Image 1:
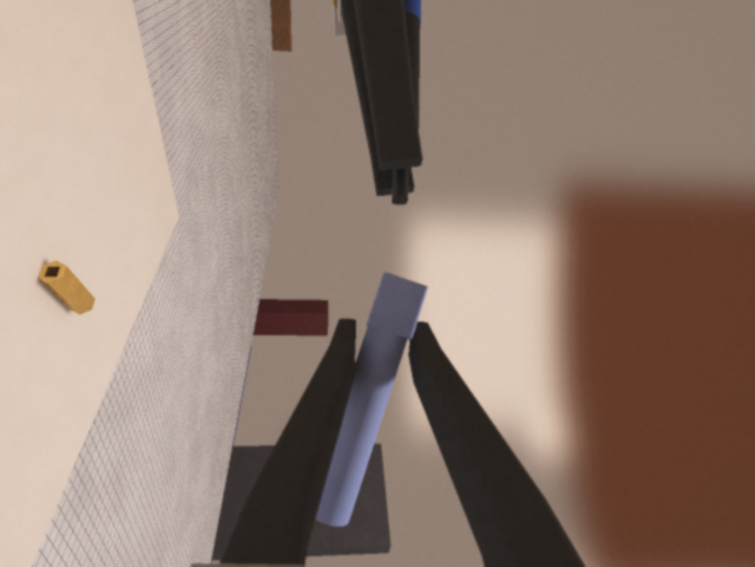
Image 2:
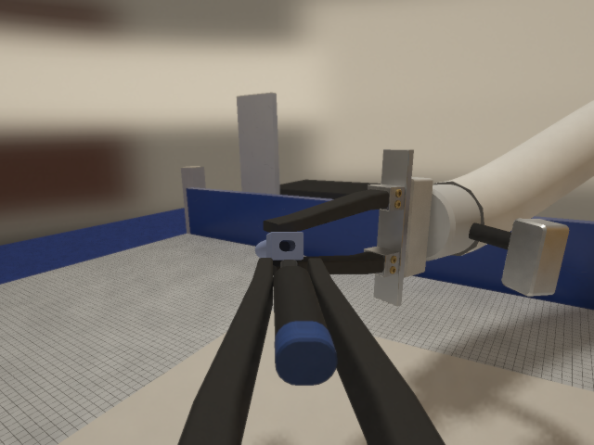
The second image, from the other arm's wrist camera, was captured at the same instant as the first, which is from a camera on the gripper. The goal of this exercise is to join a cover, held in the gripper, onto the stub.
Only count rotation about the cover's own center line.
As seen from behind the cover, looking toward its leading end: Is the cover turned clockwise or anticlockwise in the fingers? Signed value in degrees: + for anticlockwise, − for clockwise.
1
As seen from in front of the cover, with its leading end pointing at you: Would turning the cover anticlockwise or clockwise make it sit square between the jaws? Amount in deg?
1 degree anticlockwise
